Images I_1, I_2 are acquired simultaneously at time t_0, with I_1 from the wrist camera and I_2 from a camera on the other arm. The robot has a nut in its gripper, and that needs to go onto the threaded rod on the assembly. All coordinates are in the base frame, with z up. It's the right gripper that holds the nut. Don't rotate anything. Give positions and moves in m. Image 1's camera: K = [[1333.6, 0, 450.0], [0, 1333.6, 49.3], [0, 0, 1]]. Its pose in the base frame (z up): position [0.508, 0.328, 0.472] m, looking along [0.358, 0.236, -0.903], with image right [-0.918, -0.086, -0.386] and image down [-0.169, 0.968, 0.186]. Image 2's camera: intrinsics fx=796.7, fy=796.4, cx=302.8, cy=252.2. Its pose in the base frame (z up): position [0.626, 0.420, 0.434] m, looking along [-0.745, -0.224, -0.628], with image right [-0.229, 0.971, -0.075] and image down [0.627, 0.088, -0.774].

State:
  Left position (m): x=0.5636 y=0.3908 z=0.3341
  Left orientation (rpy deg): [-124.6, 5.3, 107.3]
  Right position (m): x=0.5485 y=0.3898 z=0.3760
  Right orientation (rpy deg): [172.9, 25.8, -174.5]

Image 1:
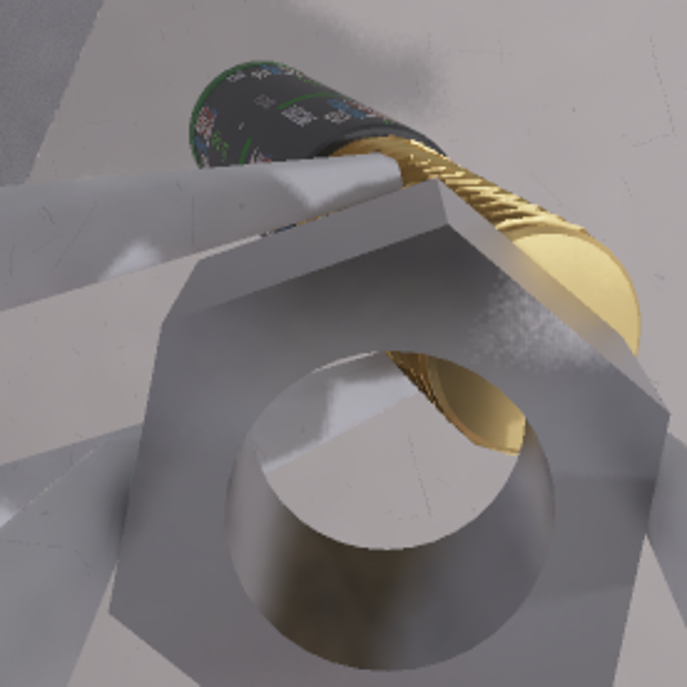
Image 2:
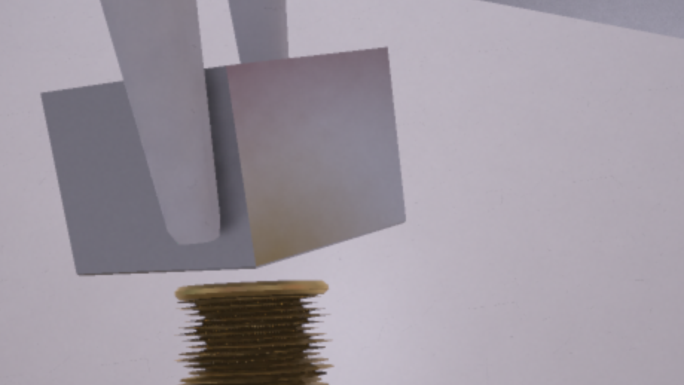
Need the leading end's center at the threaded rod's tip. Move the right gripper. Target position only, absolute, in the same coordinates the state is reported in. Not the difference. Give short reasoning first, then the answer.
Now at x=0.5485 y=0.3898 z=0.3760
Move by x=-0.0084 y=-0.0027 z=-0.0166
x: 0.5485 - 0.0084 = 0.5401
y: 0.3898 - 0.0027 = 0.3871
z: 0.3760 - 0.0166 = 0.3594
Answer: x=0.5401 y=0.3871 z=0.3594
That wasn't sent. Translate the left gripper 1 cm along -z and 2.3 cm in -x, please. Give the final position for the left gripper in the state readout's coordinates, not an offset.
x=0.5406 y=0.3908 z=0.3241
